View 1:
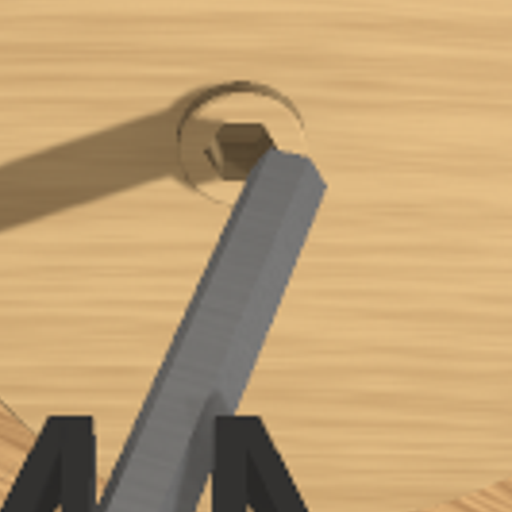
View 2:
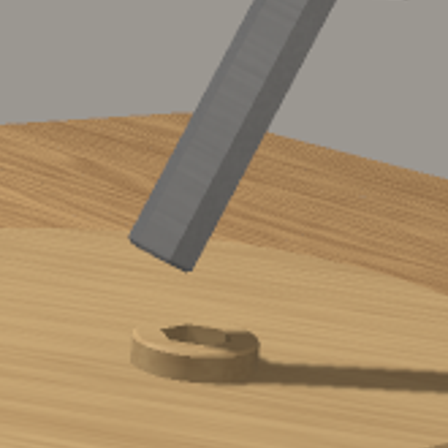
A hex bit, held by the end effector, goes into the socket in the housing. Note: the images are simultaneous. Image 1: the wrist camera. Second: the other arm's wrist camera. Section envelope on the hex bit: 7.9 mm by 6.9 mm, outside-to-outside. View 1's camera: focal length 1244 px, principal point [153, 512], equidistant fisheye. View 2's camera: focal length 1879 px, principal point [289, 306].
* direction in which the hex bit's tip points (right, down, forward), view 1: [0.35, -0.82, 0.45]
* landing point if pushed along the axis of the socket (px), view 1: [285, 137]
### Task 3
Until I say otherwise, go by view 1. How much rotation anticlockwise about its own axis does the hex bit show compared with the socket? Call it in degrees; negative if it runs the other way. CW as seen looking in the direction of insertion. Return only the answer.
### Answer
0
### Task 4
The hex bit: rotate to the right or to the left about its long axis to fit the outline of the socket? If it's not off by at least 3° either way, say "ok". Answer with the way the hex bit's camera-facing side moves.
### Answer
ok
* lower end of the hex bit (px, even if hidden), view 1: [290, 174]
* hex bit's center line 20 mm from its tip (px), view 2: [246, 91]
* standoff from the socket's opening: 8.4 mm
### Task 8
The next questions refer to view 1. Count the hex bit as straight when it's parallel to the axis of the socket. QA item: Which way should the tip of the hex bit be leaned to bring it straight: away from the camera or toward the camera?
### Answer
The tip should be leaned 15° away from the camera.
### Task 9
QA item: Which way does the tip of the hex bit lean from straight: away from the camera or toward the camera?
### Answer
The tip leans 15° toward the camera.
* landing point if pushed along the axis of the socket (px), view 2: [151, 333]
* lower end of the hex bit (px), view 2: [157, 257]
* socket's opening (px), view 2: [196, 334]
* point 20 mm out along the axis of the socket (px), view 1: [249, 248]
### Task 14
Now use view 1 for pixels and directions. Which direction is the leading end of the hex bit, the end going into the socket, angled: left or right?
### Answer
right
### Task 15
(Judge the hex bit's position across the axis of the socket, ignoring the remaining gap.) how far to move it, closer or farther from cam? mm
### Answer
farther, 1.3 mm
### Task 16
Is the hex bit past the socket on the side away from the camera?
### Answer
No
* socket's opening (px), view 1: [242, 152]
